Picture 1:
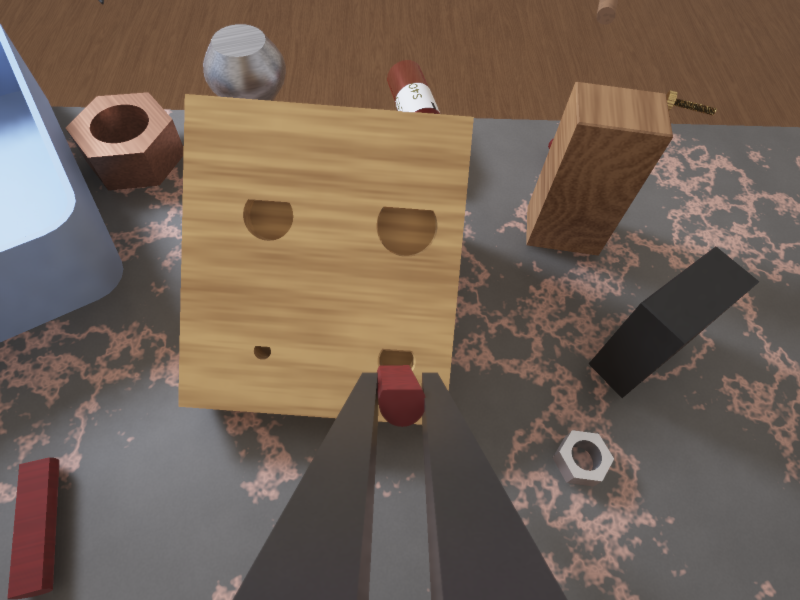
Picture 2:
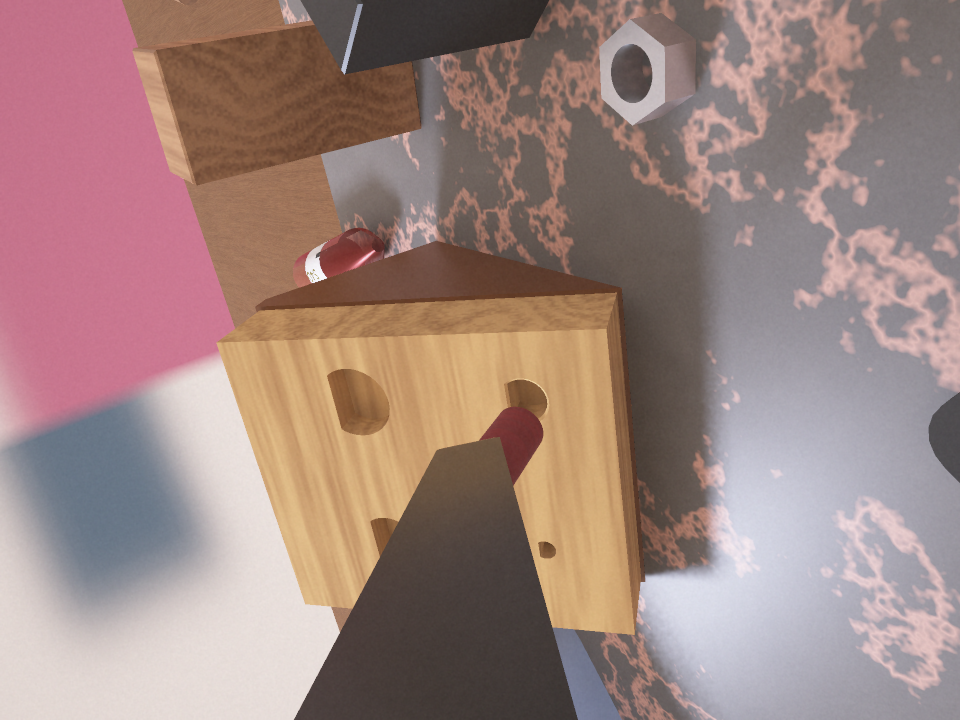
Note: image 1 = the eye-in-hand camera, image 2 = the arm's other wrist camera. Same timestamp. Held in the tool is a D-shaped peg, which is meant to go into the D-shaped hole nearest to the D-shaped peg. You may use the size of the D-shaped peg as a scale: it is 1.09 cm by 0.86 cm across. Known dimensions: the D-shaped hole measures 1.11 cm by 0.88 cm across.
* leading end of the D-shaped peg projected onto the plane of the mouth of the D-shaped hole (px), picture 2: (530, 403)
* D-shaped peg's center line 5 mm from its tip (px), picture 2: (511, 440)
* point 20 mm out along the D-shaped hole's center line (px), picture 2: (501, 450)
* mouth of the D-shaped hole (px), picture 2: (522, 402)
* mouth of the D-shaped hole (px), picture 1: (396, 361)
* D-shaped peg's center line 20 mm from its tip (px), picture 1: (398, 387)
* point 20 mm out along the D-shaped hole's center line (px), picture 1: (396, 378)
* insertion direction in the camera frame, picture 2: [0.27, -0.45, 0.85]
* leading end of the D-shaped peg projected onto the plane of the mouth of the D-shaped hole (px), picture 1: (394, 366)
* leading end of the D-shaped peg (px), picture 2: (519, 429)
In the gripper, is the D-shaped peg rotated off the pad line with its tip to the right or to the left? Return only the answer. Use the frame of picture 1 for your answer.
left
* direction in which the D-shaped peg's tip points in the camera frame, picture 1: [-0.06, -0.02, 1.00]
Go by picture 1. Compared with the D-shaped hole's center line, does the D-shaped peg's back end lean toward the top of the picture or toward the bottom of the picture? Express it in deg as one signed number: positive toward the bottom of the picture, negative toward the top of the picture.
-7
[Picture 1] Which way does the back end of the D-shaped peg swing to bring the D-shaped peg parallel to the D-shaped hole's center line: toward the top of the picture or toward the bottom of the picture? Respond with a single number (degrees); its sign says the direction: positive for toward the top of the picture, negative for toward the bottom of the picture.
-7
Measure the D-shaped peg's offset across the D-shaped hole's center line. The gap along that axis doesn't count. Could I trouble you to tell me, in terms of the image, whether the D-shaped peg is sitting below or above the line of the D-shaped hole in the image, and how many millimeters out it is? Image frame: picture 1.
Below, 1.6 mm
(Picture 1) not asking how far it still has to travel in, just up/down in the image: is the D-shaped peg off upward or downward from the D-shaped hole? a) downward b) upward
a
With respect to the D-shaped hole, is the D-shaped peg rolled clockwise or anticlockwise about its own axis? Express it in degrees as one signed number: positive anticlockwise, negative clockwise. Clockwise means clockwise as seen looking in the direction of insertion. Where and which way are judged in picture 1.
4
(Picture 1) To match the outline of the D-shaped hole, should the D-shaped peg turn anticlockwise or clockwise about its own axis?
clockwise
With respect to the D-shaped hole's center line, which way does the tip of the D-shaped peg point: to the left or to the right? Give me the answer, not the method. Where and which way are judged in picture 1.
left
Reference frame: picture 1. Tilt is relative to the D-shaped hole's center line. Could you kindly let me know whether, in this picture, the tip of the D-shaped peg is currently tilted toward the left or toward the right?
The tip is tilted toward the left.
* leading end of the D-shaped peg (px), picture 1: (394, 375)
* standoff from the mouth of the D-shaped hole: 1.11 cm
